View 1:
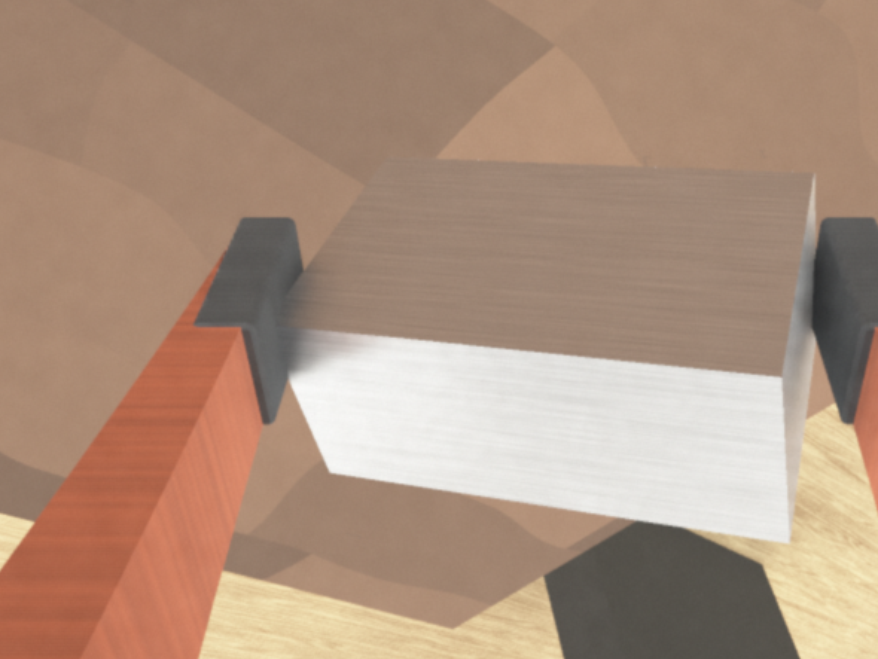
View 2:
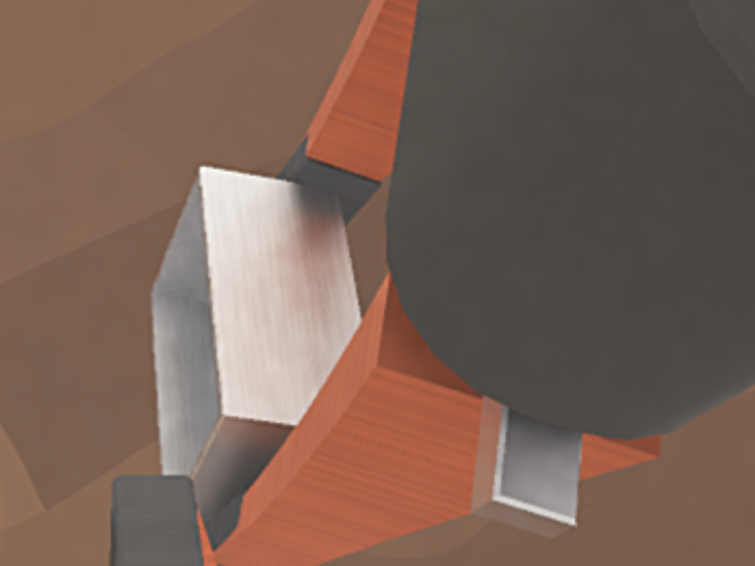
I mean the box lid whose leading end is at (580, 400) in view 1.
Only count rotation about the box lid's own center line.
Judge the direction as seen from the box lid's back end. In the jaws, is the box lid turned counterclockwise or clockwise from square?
clockwise
